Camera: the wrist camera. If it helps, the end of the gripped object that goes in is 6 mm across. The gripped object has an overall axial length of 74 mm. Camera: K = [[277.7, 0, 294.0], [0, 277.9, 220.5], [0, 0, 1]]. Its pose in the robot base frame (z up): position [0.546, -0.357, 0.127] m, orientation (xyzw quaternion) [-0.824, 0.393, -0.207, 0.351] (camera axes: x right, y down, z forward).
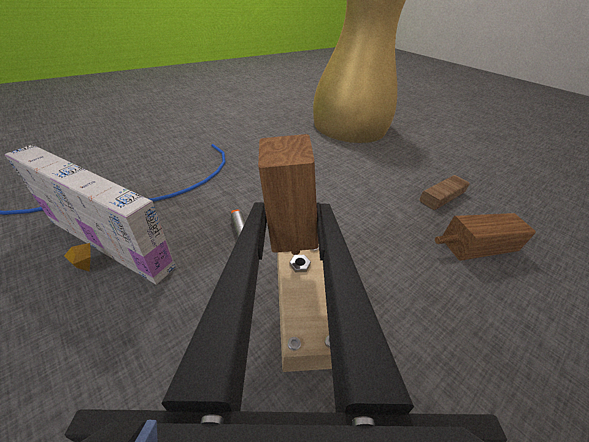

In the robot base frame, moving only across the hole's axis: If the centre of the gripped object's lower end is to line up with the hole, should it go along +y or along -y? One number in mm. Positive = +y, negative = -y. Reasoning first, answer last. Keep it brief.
Move right ≈ 3.7 mm, along [0.53, -0.85, 0.00]
Move to the far side ≈ -2.2 mm, along [0.85, 0.53, 0.00]
y: 3.7 × -0.85 + -2.2 × 0.53 = -4.3 mm
So: -4.3

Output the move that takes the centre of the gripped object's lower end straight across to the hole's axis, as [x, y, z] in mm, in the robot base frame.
[0.1, -4.3, 0.0]

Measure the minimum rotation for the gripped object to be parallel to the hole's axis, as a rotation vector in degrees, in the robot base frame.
[3, 8, 0]

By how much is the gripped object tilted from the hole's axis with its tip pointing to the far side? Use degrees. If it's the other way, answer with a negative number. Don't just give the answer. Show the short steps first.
If it were straight, the gripped object would be seen about 42° from end-on
It's seen about 37° from end-on
Its back end leans 42 - 37 = 5° to the near side, so its tip points to the far side
So: +5

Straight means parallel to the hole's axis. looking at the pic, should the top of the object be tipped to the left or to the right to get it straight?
right

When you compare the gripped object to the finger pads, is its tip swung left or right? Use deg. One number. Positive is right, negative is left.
+5
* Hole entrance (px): (300, 261)
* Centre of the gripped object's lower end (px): (295, 251)
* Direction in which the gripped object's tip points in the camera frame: [0.06, 0.68, 0.73]
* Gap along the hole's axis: 6.7 mm
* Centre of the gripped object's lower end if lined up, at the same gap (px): (301, 254)
